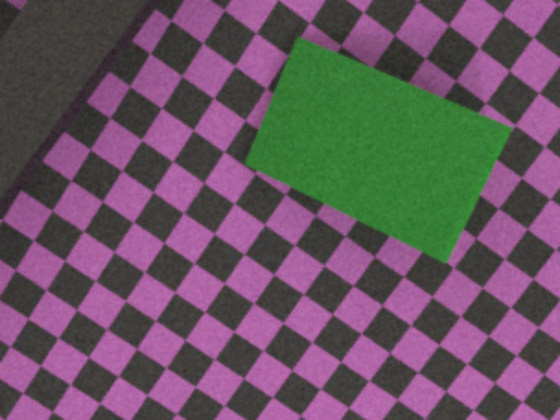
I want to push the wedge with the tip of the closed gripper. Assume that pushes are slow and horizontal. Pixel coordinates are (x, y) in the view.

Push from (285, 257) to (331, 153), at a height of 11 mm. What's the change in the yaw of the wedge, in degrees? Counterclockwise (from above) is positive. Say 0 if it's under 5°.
-28
